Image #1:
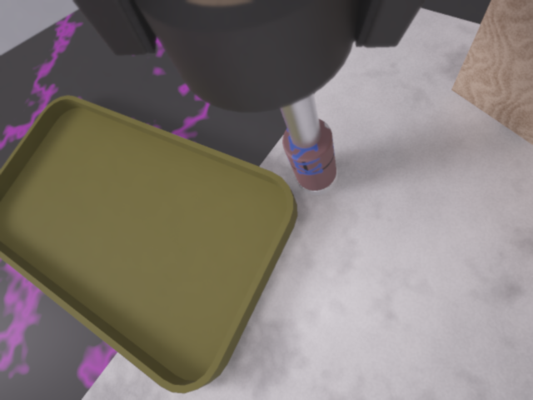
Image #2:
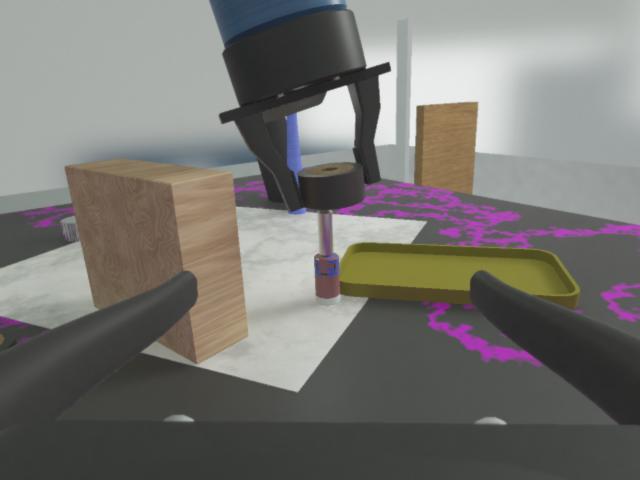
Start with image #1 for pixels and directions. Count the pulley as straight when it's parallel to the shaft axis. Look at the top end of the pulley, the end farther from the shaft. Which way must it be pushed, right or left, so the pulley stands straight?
Left
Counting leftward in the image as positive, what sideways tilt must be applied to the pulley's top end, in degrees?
5.0°
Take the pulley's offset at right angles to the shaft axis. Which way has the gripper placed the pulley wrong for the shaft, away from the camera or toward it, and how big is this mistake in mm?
Away from the camera, 5.7 mm.
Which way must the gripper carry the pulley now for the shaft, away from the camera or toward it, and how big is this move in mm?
Toward the camera, 5.7 mm.
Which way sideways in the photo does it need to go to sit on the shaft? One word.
right
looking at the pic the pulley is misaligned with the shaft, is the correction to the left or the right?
to the right
